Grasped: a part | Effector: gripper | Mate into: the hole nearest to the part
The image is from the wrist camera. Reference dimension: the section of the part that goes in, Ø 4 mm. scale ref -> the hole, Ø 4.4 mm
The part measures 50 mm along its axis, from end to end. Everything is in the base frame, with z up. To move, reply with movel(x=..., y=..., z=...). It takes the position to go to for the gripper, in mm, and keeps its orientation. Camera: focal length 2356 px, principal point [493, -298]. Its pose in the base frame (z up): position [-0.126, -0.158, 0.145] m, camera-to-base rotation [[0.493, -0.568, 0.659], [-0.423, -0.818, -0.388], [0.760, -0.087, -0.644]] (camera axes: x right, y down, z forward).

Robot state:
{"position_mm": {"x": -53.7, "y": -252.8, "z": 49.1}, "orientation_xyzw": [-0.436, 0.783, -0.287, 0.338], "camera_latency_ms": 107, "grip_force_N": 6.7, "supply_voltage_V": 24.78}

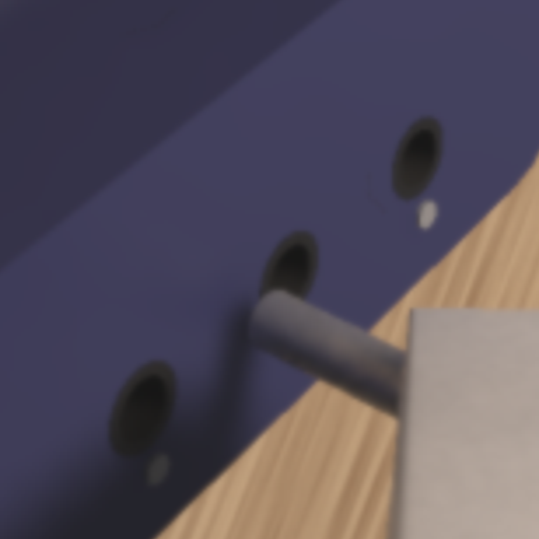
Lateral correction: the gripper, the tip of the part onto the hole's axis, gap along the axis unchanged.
movel(x=-49.3, y=-254.2, z=48.9)
